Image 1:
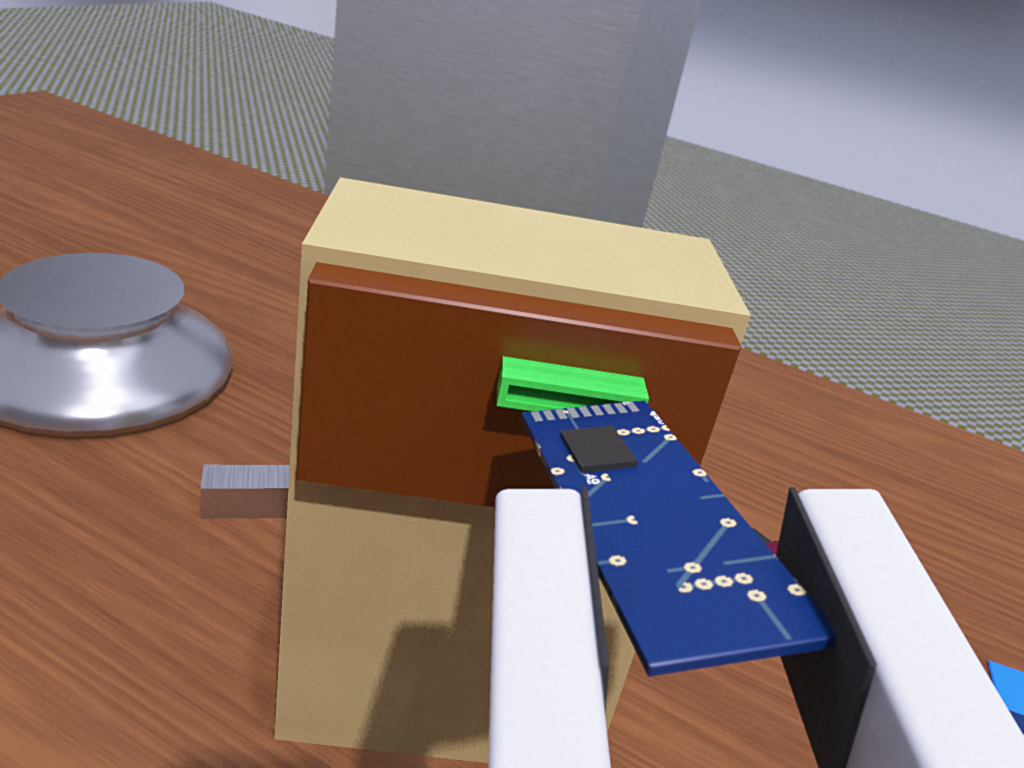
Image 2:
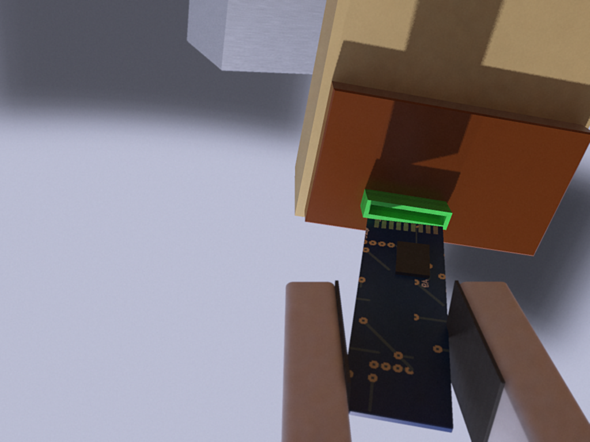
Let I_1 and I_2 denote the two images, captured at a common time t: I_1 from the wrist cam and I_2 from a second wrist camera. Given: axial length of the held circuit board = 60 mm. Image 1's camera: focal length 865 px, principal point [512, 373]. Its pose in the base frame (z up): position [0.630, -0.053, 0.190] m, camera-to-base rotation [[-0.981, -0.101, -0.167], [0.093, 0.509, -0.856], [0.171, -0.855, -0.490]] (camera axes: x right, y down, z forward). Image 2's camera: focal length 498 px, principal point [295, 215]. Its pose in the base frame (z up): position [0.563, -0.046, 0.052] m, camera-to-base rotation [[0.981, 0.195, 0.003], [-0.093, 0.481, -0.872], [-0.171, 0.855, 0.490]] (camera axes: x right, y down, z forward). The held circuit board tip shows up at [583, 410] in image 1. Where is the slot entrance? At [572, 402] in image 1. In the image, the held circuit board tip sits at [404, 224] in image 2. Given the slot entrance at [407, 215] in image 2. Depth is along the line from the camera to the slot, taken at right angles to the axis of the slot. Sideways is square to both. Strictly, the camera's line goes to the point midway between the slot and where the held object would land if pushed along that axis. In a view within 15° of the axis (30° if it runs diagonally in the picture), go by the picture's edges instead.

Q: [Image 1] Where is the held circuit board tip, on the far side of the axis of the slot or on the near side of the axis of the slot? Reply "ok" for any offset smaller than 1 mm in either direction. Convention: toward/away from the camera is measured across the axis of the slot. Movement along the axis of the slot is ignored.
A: ok
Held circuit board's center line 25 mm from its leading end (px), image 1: [633, 484]

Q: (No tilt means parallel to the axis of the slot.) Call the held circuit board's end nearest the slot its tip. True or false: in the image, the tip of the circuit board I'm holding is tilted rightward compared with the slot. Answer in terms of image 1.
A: False

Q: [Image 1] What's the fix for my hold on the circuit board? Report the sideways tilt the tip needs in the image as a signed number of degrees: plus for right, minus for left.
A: 12°
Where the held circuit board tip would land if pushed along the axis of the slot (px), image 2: [401, 217]
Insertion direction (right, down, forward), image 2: [0.00, -0.50, 0.87]
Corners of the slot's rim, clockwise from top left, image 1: [508, 384], [639, 404], [635, 419], [505, 400]
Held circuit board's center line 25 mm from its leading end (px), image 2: [401, 286]
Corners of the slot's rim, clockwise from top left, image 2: [371, 204], [446, 216], [443, 225], [368, 214]
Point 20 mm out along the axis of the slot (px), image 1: [580, 473]

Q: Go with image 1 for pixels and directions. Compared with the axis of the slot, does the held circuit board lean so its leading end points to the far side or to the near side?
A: Far side

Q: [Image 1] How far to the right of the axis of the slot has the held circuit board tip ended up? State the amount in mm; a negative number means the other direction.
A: 2

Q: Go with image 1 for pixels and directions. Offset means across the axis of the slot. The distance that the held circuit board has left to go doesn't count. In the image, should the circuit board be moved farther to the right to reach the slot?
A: No
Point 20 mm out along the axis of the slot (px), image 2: [423, 254]
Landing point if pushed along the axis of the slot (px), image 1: [582, 398]
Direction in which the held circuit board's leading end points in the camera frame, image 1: [-0.20, -0.37, 0.91]

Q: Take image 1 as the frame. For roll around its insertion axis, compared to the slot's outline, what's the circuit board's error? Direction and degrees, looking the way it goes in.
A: Counterclockwise 10°

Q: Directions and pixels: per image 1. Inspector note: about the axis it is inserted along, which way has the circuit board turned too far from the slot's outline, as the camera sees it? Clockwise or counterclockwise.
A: counterclockwise

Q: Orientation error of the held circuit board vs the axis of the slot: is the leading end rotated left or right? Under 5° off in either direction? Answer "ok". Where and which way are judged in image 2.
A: Right
